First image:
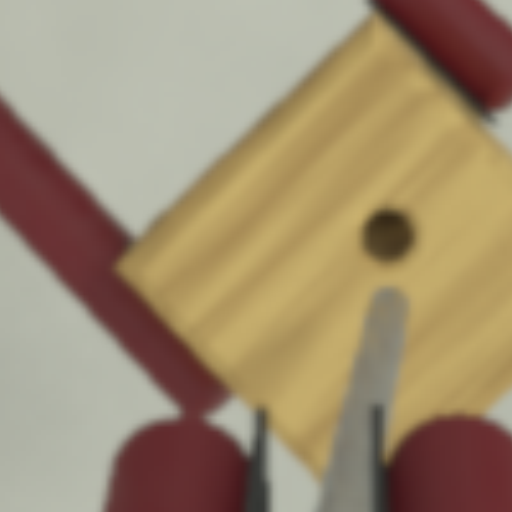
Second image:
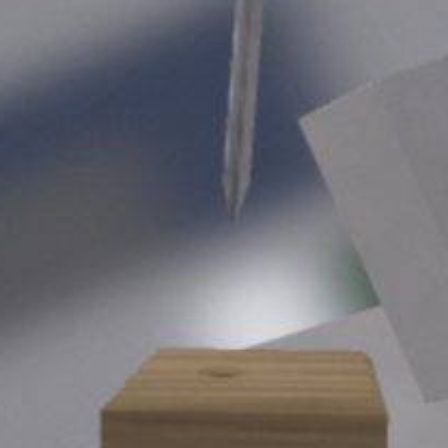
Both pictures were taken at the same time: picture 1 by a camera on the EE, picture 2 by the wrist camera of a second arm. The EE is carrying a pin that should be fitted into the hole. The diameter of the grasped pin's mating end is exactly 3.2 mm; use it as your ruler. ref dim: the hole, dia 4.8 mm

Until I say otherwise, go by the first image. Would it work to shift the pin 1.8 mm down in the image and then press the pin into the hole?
Not yet. That move goes the wrong way. Tilt the pin's tail end 3 degrees right and 3 degrees up in the image, pivoting on its tip. Shift the pin 1.8 mm up in the image. Then push it straight in.
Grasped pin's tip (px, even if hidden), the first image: (392, 292)
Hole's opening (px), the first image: (387, 237)
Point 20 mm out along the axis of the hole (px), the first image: (387, 273)
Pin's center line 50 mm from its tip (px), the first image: (350, 484)
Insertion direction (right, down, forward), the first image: [0.00, 0.05, 1.00]
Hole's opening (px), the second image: (223, 371)
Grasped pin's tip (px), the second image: (232, 222)
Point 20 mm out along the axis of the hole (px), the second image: (223, 207)
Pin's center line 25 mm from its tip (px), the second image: (248, 15)
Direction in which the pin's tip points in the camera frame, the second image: [-0.08, 0.99, 0.08]
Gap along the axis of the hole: 18.1 mm
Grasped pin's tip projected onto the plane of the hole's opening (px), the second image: (232, 369)
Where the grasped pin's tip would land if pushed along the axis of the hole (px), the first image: (391, 257)
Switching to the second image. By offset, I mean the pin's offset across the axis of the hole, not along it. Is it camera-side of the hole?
No.
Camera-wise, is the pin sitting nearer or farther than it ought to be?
farther
